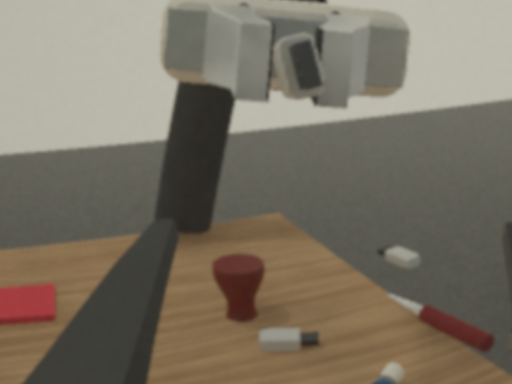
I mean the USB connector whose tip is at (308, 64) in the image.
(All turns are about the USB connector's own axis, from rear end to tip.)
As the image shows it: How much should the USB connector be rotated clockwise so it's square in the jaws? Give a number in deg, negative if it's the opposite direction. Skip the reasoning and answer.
19
